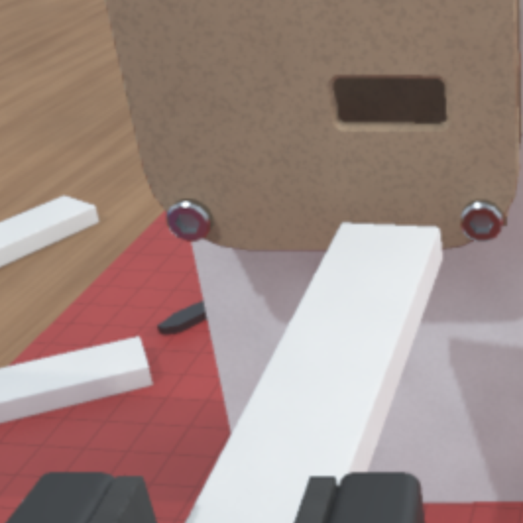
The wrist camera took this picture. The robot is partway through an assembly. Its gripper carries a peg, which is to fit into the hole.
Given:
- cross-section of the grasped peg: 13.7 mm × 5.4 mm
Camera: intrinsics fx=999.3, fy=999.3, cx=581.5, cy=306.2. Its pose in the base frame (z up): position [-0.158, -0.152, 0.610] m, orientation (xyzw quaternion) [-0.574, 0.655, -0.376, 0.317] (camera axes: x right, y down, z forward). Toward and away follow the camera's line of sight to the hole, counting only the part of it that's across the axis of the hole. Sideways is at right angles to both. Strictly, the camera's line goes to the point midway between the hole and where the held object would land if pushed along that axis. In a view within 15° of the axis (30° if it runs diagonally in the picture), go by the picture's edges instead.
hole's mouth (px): (390, 103)
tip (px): (392, 242)
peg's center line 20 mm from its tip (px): (352, 332)
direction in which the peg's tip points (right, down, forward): [0.09, -0.60, 0.79]
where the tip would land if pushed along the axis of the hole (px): (399, 217)
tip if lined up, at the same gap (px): (381, 124)
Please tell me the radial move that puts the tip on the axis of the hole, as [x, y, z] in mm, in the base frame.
[0.0, -0.1, 17.0]
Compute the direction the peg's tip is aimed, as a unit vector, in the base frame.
[0.97, -0.22, 0.11]
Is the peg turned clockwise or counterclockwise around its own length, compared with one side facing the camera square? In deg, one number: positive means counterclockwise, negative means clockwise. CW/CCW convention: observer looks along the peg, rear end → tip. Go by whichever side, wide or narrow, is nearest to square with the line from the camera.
26
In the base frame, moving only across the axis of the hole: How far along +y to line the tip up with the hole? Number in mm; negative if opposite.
-0.1
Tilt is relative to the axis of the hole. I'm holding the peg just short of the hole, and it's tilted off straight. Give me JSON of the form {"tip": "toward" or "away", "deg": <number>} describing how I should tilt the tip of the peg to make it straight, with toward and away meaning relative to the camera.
{"tip": "away", "deg": 8}
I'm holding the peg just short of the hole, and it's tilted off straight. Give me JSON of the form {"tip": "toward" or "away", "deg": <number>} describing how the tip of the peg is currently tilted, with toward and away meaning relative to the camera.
{"tip": "toward", "deg": 8}
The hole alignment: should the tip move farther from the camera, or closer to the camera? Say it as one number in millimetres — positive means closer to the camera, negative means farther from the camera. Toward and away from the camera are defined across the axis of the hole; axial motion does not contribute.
15.9
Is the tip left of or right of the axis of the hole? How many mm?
6.1 mm right
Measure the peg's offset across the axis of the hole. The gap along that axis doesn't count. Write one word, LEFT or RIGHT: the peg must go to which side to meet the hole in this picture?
LEFT
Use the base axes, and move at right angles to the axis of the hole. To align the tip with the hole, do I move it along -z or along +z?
+z
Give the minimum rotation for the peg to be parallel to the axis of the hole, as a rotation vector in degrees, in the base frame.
[1, 6, 7]
